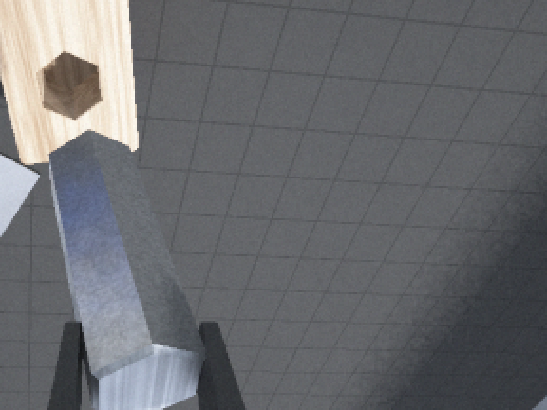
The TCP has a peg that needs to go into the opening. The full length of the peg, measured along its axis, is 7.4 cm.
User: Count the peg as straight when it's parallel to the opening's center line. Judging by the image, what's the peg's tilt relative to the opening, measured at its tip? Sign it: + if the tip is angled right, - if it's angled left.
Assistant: -6.8°

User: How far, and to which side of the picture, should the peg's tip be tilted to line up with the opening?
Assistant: 6.8° to the right

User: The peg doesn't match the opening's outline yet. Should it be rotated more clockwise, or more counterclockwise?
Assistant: It should be rotated more counterclockwise.

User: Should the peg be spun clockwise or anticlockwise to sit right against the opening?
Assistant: anticlockwise

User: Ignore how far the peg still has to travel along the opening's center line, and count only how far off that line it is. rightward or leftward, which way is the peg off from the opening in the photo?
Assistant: rightward

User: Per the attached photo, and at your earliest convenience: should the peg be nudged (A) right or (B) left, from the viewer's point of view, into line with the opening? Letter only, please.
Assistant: B

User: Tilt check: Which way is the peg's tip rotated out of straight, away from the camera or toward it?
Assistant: The tip is rotated 6.4° toward the camera.

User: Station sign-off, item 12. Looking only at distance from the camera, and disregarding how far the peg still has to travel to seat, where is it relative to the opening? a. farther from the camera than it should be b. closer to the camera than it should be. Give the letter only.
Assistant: b

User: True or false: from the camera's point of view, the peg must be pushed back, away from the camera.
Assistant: True

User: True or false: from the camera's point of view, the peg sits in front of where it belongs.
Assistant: True
